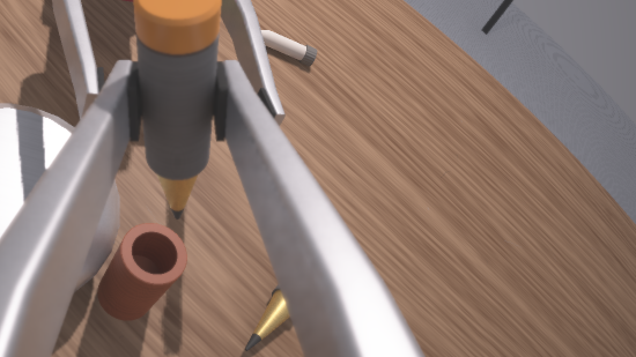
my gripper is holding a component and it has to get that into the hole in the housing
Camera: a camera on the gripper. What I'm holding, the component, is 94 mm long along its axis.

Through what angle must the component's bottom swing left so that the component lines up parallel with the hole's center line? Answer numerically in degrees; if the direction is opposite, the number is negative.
18
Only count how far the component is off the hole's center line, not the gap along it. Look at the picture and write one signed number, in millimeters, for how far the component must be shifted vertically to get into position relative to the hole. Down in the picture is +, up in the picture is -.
+1 mm
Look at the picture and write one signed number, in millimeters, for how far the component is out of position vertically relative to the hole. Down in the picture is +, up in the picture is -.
-1 mm
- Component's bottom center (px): (177, 217)
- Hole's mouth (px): (154, 252)
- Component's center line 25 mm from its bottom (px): (177, 178)
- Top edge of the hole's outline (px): (155, 232)
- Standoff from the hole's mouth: 30 mm
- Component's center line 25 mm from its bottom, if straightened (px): (201, 180)
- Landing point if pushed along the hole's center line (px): (154, 250)
